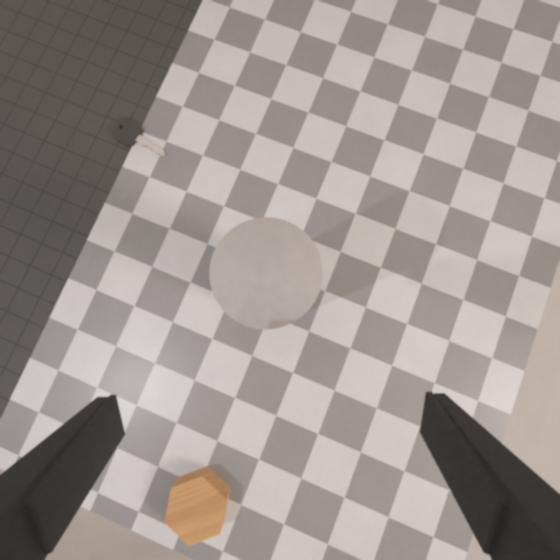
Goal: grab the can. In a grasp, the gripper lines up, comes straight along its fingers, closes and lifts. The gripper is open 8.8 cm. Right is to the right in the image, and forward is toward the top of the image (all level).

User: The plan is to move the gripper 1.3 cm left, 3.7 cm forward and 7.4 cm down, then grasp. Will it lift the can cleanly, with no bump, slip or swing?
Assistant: Yes.
